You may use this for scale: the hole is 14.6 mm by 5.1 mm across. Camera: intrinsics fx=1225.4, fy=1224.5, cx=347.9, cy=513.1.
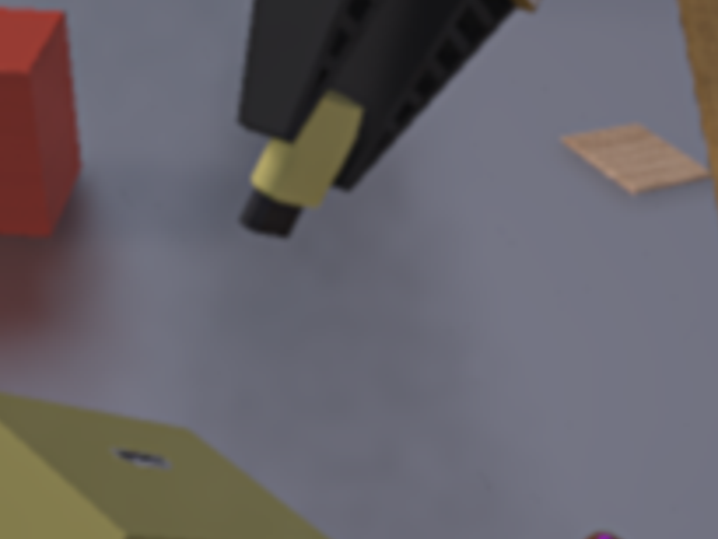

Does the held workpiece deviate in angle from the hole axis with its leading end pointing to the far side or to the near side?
far side
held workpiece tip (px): [266, 231]
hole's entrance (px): [144, 459]
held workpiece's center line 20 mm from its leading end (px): [308, 147]
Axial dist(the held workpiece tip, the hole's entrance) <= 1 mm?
no
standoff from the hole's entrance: 56.8 mm
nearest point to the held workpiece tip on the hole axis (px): [255, 227]
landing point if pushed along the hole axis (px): [155, 460]
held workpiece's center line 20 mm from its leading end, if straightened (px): [308, 145]
